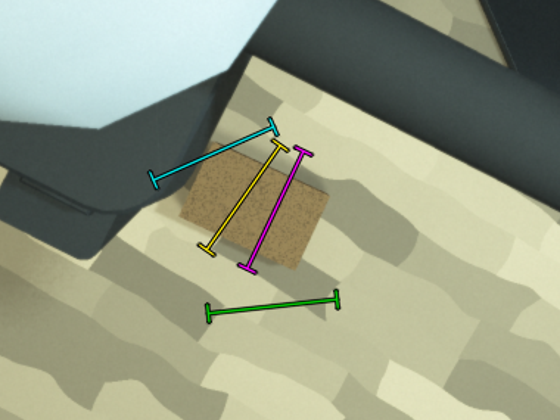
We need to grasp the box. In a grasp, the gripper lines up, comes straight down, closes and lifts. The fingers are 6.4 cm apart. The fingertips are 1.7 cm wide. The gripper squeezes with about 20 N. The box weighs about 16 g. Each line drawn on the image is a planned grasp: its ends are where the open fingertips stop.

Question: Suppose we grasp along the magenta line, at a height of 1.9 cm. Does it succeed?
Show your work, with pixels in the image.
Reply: Open fingertips: (247, 268) and (303, 151)
Way in: clear.
The fingers overlap it by 0.7 cm from their tips.
Width at the pads: 3.9 cm
Once gripped, the pads press on it head-on.
Weight: about 16 g
Center of mass: (255, 204), 1.0 cm horizontally from the middle of where it's gripped
The pads can hold that.
Answer: Yes
